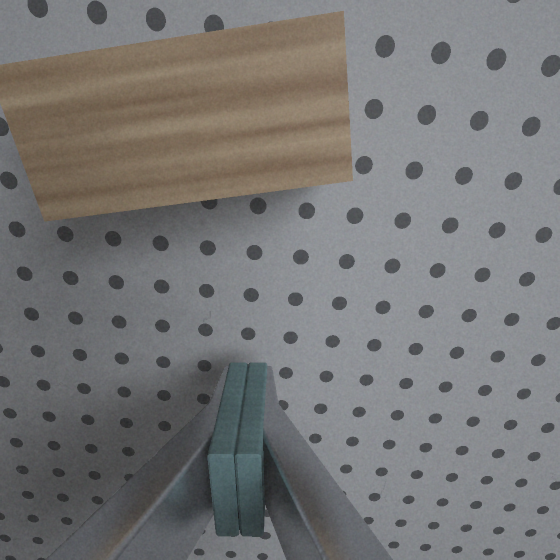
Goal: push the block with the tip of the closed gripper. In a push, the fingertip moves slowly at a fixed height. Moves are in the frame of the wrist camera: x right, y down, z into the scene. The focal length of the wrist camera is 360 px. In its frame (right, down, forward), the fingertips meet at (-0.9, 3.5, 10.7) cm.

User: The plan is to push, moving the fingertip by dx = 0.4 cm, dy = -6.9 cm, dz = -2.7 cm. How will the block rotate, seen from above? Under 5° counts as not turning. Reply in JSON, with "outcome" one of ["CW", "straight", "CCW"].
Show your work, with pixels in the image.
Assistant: The push goes from (249, 396) to (258, 126).
In the image, it goes mostly up.
The center of mass is at (195, 128).
The push's line passes right of the center of mass.
Pushing up, right of the center of mass, turns it counterclockwise.
Answer: {"outcome": "CCW"}
